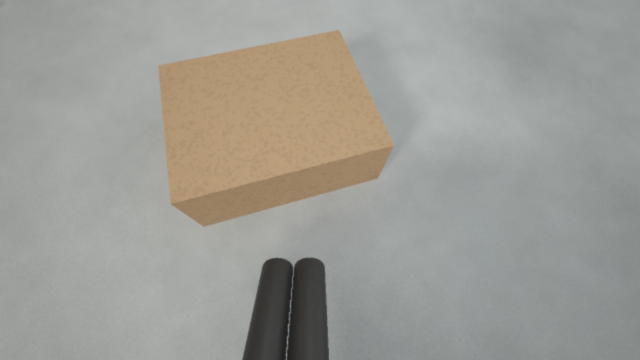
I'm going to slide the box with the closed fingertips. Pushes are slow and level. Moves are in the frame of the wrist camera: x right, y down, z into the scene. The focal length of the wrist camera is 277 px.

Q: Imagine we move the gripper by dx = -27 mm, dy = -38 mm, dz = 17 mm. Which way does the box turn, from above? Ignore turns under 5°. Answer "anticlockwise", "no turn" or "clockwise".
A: clockwise

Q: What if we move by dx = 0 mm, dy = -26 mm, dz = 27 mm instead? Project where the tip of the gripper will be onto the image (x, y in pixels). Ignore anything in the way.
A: (299, 190)

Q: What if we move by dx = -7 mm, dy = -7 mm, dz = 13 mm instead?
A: (278, 239)
